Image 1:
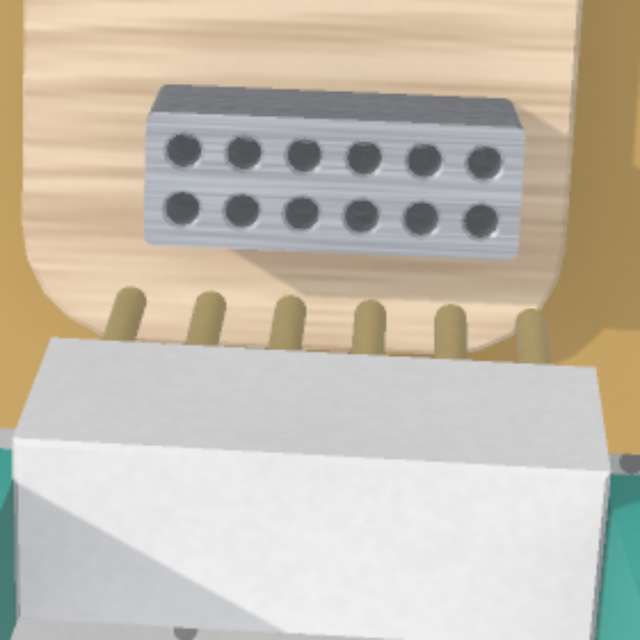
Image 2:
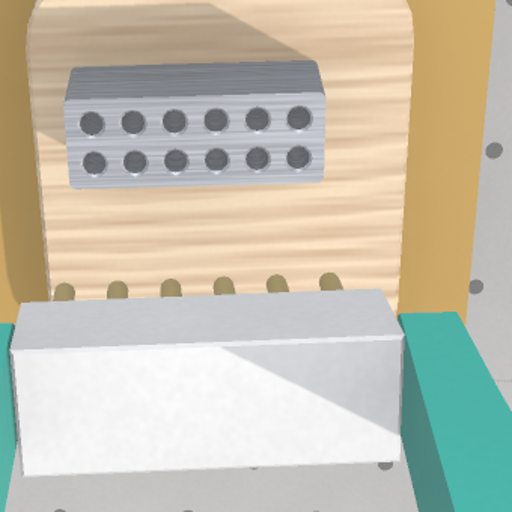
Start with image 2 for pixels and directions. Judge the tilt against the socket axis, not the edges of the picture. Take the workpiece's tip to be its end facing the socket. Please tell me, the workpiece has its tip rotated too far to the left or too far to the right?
Too far to the left.

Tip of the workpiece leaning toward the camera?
No
